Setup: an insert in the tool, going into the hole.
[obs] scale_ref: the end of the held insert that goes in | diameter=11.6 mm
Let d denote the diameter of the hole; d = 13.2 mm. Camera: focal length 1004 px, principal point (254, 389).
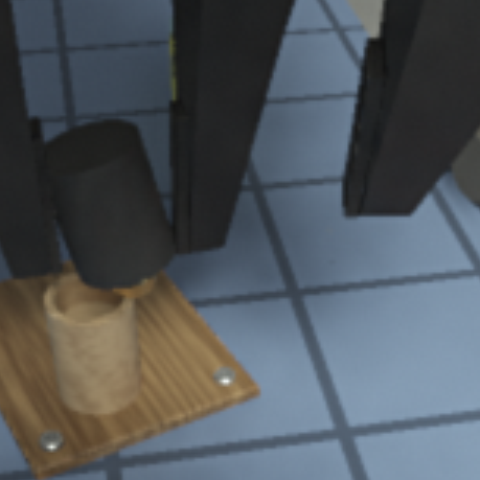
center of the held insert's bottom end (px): (137, 288)
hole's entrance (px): (88, 295)
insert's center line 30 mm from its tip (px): (86, 147)
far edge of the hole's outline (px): (87, 275)
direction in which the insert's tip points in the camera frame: [0.22, 0.74, 0.63]
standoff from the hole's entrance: 2.1 mm
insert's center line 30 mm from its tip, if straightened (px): (125, 148)
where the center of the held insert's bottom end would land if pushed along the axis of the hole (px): (138, 297)

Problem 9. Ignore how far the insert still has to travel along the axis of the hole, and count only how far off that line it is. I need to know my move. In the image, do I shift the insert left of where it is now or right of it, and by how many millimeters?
Left of it, 9.4 mm

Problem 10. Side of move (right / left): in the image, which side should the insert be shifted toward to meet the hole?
Left

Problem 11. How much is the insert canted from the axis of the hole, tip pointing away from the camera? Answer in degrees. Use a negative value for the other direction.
-5

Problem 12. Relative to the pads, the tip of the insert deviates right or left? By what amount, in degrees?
right, 12°

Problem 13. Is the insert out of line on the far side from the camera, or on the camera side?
On the camera side, 2.1 mm.

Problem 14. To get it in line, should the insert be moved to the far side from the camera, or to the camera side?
To the far side from the camera, 2.1 mm.

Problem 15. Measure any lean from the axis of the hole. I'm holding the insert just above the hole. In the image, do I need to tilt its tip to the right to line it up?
No
